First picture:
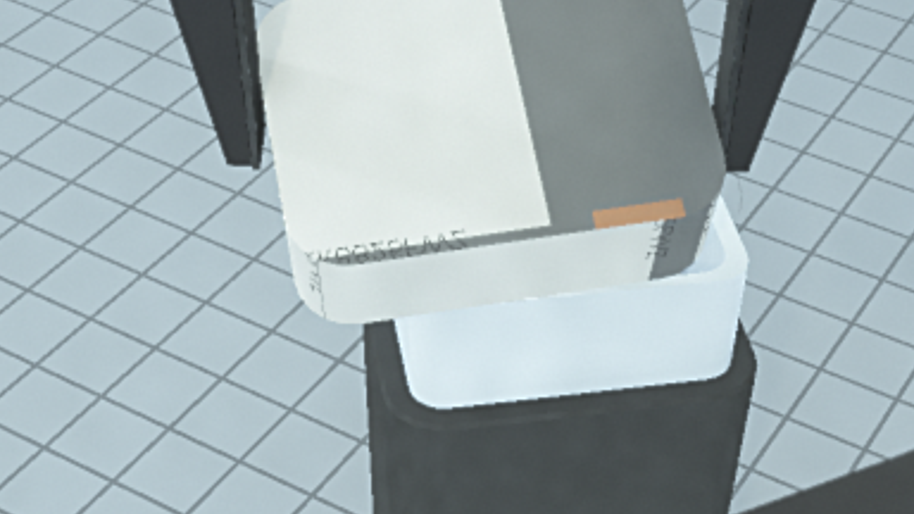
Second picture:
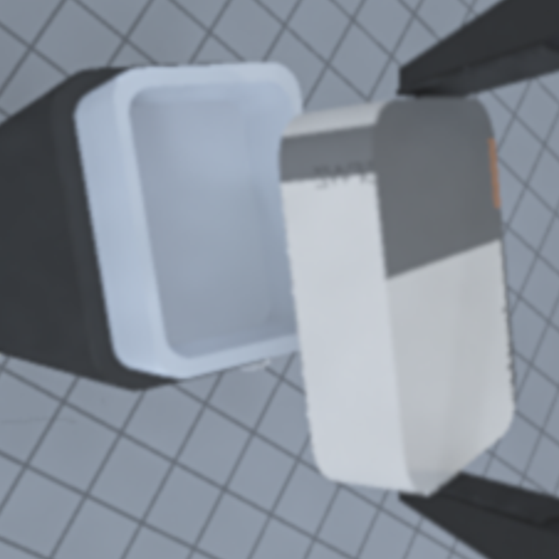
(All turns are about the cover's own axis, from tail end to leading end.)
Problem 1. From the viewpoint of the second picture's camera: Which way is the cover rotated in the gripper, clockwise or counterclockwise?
counterclockwise
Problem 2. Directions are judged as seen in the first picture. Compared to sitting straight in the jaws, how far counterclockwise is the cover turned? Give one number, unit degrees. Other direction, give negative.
10
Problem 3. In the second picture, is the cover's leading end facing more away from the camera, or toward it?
away
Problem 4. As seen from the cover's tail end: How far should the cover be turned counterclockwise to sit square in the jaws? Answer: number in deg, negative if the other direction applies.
-10
